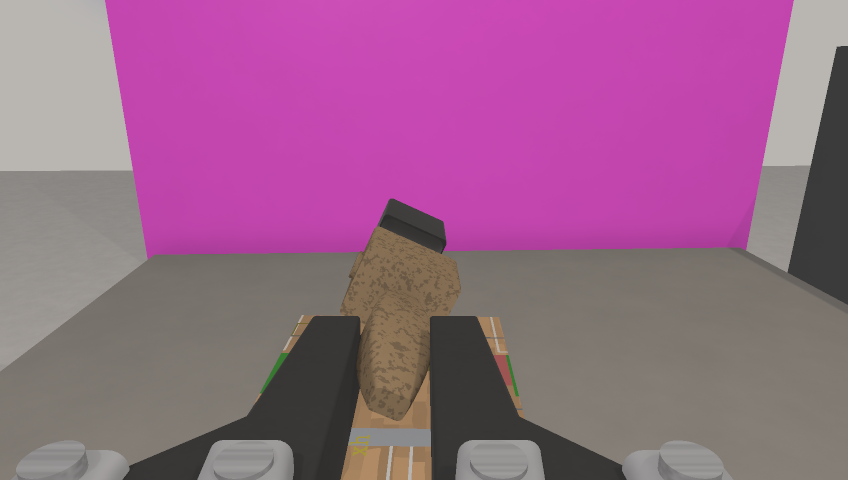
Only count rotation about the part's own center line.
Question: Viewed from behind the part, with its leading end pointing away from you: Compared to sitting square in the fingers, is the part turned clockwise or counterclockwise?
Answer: Clockwise
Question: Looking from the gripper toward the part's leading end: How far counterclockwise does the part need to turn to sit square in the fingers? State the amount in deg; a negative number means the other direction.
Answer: 25
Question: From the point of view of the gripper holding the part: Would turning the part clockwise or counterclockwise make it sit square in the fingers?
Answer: Counterclockwise
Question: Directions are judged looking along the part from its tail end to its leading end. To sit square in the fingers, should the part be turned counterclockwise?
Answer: Yes
